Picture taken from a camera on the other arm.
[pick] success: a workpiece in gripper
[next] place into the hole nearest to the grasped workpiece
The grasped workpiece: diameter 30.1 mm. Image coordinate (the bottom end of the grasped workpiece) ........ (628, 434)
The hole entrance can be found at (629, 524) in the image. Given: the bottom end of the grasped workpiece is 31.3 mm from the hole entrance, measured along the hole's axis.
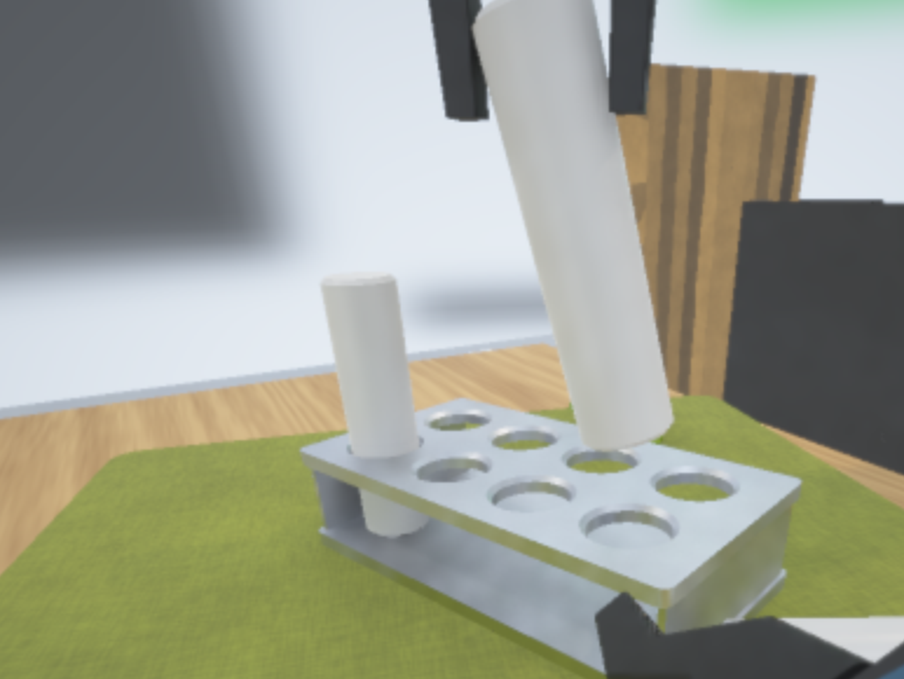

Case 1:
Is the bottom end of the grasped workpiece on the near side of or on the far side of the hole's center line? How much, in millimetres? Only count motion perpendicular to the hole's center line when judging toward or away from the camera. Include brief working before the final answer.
Bottom at (628, 434), hole at (629, 524)
Gap along the axis ≈ 31.3 mm
Pushed straight in, it lands at (625, 521)
Its miss has a component of 3.2 px to the far side
Scale that way ≈ 1.31 px/mm
Offset = 3.2 / 1.31 = 2.4 mm
Answer: Far side, 2.4 mm

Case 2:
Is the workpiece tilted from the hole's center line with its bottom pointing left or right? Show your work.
Bottom at (628, 434)
50 mm back along its center line: (590, 271)
If it were straight, that would be at (632, 265)
The difference has a component of 41.9 px left
At about 3.51 px/mm, that's 41.9 / 3.51 = 11.9 mm
Its rear end leans asin(11.9 / 50) = 14° that way, so its bottom points right
Answer: Right

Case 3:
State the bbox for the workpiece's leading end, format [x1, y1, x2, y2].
[588, 418, 668, 451]

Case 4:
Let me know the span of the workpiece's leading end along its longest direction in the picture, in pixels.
81 px

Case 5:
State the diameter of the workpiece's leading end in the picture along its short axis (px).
27 px

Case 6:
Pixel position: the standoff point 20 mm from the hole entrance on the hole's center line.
(630, 470)
